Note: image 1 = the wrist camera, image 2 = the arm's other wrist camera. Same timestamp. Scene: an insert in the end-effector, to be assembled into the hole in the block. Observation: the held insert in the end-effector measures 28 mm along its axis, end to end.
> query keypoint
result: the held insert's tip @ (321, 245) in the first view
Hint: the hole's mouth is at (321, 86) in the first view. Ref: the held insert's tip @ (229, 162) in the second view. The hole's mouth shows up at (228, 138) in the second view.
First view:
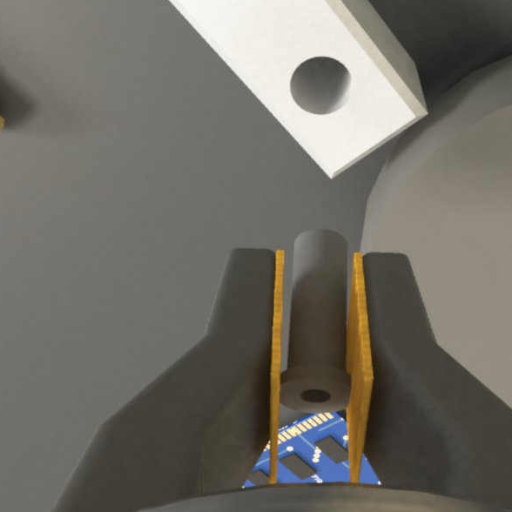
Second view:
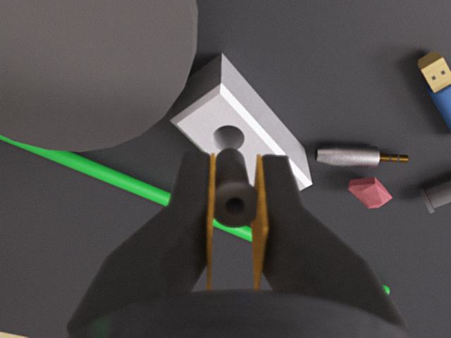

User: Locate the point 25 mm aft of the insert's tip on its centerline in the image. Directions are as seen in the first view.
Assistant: (316, 380)
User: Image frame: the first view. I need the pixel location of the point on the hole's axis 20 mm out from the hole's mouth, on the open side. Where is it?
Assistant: (323, 139)
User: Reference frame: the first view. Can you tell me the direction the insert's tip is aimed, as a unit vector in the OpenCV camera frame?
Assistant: [0.04, -0.82, 0.56]
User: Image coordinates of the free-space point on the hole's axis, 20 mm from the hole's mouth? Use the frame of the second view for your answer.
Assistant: (228, 174)
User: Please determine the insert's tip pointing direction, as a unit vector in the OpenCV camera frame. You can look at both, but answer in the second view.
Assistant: [-0.04, -0.38, 0.92]
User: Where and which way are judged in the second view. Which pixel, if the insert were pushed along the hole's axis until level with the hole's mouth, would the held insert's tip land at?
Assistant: (229, 105)
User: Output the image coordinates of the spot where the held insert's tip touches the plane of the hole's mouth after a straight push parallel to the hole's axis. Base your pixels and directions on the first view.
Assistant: (318, 150)
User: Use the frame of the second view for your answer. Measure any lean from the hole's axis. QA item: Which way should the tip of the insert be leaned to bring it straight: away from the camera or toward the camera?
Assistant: The tip should be leaned 16.6° toward the camera.
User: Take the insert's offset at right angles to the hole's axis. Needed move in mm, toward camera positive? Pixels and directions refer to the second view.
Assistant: -13.7 mm
